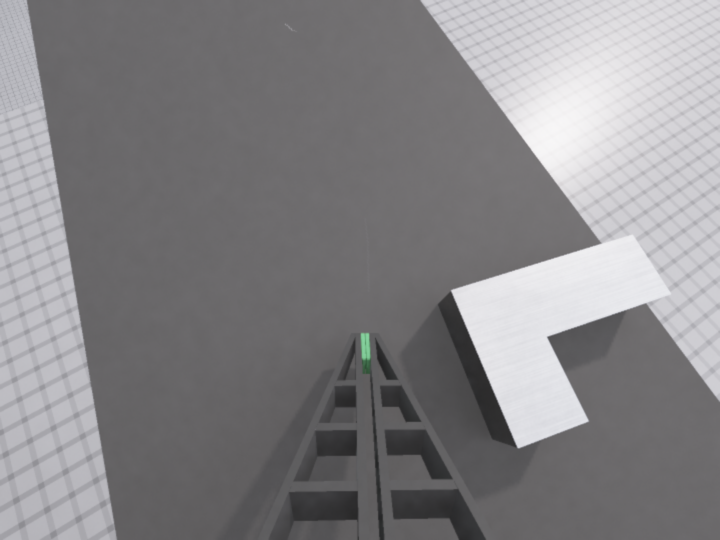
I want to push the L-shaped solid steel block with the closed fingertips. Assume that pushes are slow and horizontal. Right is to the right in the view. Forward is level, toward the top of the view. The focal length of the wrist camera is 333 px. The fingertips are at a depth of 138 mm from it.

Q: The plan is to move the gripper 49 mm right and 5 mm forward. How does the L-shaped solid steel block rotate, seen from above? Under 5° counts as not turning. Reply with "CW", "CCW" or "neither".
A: neither

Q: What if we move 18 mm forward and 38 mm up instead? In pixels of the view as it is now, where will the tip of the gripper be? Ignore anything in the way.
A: (369, 267)

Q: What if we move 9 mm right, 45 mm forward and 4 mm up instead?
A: (385, 239)

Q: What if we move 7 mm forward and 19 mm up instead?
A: (366, 312)
